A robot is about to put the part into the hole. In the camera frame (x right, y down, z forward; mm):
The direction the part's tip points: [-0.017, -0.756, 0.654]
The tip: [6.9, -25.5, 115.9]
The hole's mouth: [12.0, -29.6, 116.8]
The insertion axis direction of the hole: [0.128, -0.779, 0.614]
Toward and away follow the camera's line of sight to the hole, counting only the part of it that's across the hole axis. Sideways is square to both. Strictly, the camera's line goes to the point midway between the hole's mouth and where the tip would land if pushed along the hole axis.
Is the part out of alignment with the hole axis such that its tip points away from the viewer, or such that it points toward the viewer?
away

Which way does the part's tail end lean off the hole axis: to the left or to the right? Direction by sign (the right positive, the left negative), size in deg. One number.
8.2

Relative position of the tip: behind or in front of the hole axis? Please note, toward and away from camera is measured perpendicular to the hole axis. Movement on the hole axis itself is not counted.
behind

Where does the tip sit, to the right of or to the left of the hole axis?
left
